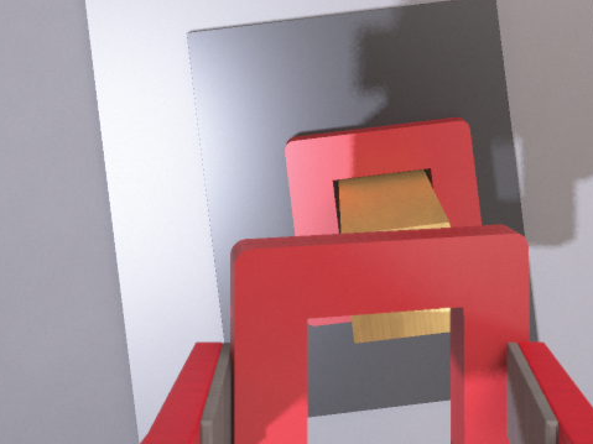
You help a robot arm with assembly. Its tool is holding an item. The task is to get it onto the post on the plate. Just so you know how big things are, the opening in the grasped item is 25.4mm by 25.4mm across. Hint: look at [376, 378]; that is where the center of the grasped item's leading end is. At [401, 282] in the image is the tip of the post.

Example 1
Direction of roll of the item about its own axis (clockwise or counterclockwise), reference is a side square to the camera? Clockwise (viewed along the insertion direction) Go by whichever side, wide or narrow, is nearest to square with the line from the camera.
Clockwise
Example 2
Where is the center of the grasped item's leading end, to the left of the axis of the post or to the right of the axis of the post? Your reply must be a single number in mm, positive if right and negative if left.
-8
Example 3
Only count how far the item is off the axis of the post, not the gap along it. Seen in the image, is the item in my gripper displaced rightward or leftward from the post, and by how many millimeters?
Leftward, 8 mm
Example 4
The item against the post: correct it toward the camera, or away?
toward the camera
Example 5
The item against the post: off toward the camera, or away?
away
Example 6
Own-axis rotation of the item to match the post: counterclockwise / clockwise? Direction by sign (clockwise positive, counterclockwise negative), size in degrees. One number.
-7
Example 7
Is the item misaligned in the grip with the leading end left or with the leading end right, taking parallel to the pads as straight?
Left
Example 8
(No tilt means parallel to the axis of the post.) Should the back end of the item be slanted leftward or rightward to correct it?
It should be slanted leftward.
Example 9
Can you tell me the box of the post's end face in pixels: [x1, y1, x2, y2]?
[341, 222, 462, 343]
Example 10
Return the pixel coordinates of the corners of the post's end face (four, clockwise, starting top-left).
[341, 235], [449, 222], [462, 330], [354, 343]
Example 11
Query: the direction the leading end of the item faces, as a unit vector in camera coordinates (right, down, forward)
[-0.21, 0.02, 0.98]
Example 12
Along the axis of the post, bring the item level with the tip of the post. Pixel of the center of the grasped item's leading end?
[366, 294]
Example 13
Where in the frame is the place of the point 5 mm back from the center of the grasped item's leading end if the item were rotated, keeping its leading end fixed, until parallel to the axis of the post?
[377, 391]
